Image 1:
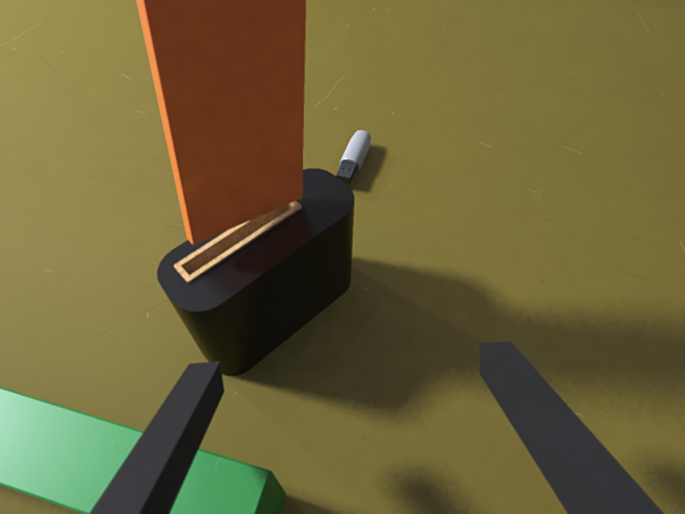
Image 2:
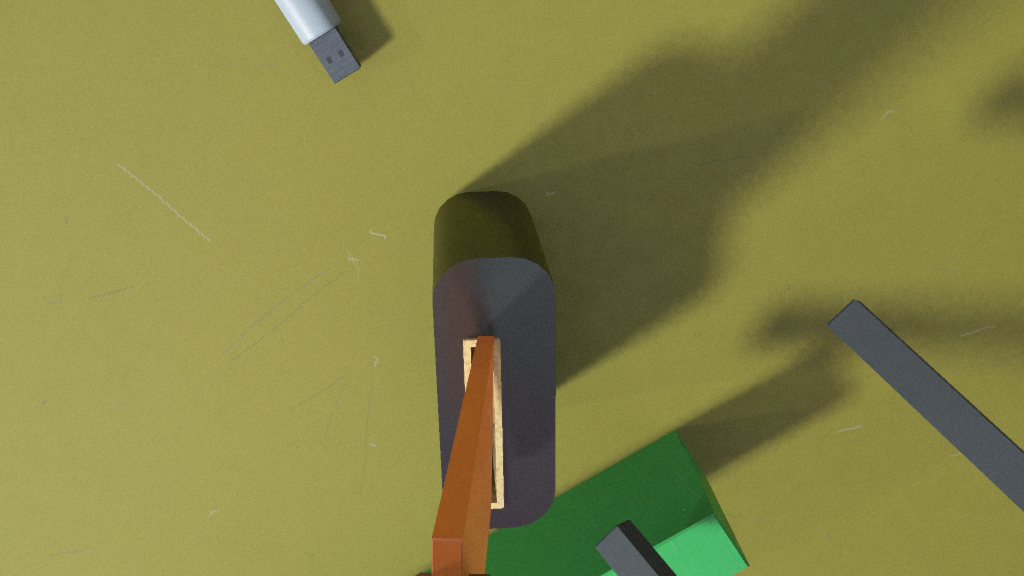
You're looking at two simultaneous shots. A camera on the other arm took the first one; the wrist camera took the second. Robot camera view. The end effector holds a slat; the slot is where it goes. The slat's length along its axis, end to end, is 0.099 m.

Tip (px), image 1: (248, 217)
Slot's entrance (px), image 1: (240, 234)
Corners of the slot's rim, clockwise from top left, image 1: (180, 265), (285, 197), (295, 205), (189, 275)
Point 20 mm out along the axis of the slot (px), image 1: (229, 194)
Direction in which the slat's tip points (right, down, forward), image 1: [-0.08, 0.72, 0.69]
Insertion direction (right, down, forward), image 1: [-0.01, 0.58, 0.82]
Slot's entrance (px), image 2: (484, 428)
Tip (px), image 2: (484, 423)
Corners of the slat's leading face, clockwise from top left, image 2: (477, 335), (494, 336), (491, 507), (475, 506)
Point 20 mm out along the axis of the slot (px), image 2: (488, 474)
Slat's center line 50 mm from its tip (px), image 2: (470, 519)
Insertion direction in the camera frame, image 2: [-0.08, -0.37, 0.92]
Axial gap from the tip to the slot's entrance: 5 mm
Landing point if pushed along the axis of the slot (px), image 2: (483, 412)
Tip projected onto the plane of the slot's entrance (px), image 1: (251, 227)
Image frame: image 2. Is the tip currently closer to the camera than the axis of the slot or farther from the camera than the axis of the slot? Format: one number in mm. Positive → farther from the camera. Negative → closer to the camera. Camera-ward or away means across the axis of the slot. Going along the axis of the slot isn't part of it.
-5
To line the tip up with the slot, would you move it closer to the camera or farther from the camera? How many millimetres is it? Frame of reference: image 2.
Farther, 5 mm
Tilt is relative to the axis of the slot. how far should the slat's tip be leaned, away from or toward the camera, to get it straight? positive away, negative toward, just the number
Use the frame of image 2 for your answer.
-10.9°
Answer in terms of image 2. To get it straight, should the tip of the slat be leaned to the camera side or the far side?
Lean it 10.9° to the camera side.
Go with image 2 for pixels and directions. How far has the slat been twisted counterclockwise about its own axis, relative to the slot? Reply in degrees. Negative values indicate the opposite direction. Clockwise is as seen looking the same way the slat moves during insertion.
-2.4
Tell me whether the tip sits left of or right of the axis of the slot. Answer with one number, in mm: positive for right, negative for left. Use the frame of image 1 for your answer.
4
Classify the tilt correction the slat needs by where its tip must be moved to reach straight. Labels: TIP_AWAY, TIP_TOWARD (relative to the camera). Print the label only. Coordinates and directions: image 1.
TIP_AWAY
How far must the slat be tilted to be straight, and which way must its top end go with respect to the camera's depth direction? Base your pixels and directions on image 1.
9.4 degrees, top end toward the camera
